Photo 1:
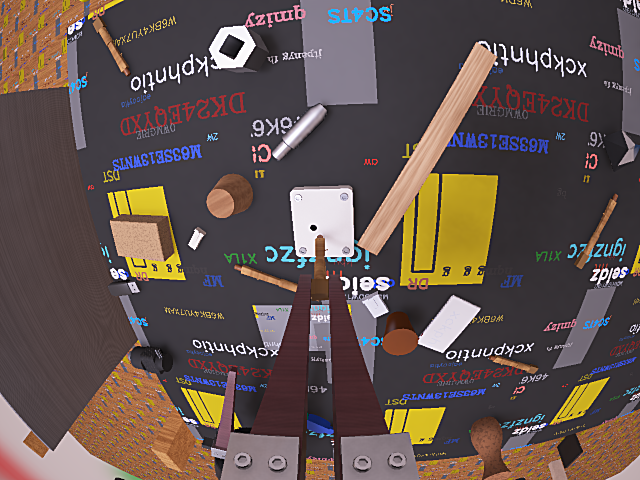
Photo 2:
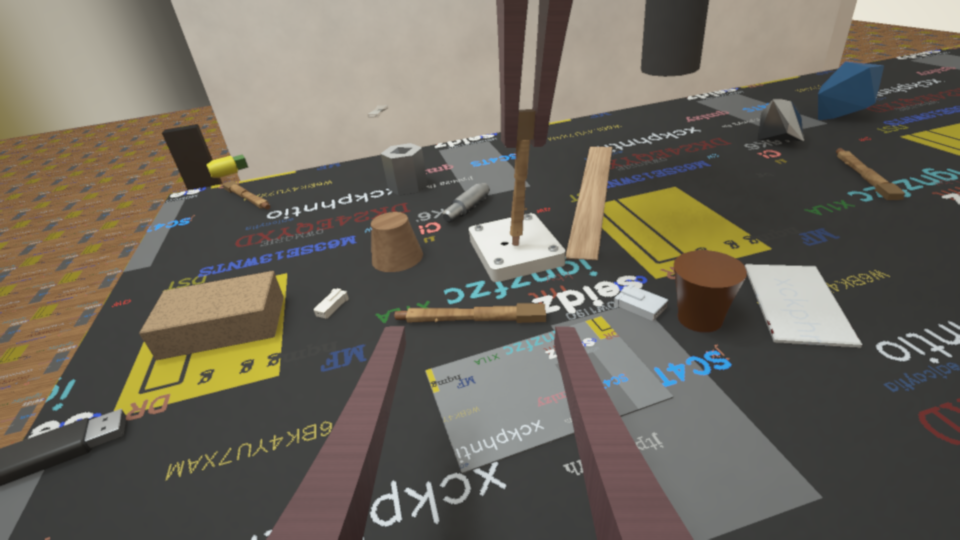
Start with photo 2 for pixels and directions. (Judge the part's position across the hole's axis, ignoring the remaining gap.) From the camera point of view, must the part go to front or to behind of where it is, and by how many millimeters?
To behind, 5 mm

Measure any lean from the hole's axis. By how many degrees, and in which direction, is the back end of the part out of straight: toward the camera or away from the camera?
2°, away from the camera

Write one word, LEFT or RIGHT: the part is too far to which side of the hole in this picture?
RIGHT

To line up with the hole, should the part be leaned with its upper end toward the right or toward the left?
Its upper end should be leaned toward the left.

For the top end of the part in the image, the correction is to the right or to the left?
left
